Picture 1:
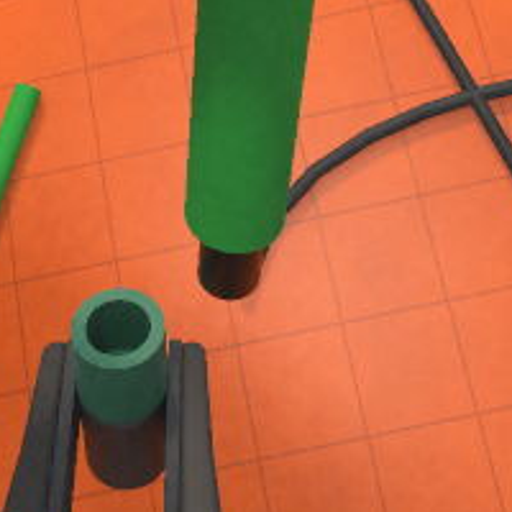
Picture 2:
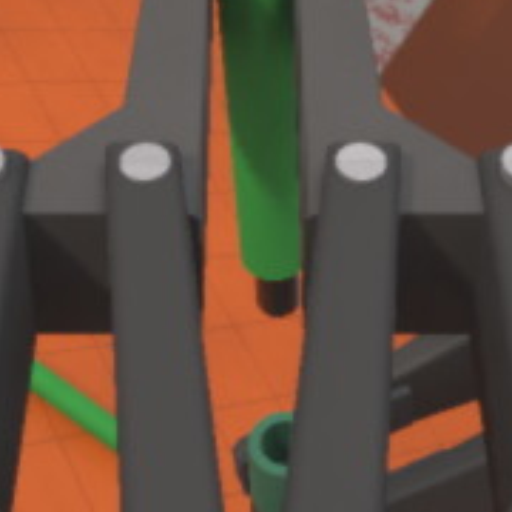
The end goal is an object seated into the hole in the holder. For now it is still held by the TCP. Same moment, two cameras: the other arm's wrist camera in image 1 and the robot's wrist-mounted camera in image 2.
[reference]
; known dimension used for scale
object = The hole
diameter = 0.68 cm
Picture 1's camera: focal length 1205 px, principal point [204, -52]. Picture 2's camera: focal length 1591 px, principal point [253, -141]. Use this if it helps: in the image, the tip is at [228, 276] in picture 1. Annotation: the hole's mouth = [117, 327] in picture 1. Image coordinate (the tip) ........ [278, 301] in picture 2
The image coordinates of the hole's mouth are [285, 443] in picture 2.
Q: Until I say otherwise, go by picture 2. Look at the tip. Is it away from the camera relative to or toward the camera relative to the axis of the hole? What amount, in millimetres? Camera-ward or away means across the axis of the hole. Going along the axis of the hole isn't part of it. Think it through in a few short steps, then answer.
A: Picture 2: tip at [278, 301], hole at [285, 443]
Picture 1: tip at [228, 276], hole at [117, 327]
Let g be the gap along the axis, d the offset away from picture 2's camera, and s the offset to the right in picture 2
s ≈ -0.7 mm
In picture 2 it looks 17.6 mm out along the axis: 0.58 g + 0.81 d = 17.6
In picture 1 it looks 3.4 mm out along the axis: 0.58 g - 0.41 d - 0.7 s = 3.4
Solving: g = 13.5 mm, d = 12.0 mm
=> Away, 12.0 mm

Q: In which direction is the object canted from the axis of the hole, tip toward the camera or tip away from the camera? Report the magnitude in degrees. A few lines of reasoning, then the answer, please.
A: If it were straight, the object would be seen about 40° from end-on
It's seen about 43° from end-on
Its rear end leans 43 - 40 = 3° away from the camera, so its tip points toward the camera
=> Toward, 3°

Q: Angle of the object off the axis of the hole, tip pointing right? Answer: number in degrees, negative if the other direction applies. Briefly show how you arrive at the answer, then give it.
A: Tip at [278, 301]
30 mm back along its center line: [265, 128]
If it were straight, that would be at [276, 136]
The difference has a component of 10.7 px left
At about 8.13 px/mm, that's 10.7 / 8.13 = 1.3 mm
Its rear end leans asin(1.3 / 30) = 2° that way, so its tip points right
=> 2

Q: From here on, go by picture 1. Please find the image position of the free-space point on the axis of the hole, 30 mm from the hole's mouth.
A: [100, 120]

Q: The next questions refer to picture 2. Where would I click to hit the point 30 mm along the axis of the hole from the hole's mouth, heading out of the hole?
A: [283, 288]

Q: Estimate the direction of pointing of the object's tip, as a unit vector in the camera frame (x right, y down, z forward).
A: [0.06, 0.85, 0.52]

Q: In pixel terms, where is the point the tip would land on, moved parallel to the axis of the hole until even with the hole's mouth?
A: [279, 367]

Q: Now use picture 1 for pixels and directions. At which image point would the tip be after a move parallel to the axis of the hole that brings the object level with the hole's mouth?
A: [228, 361]
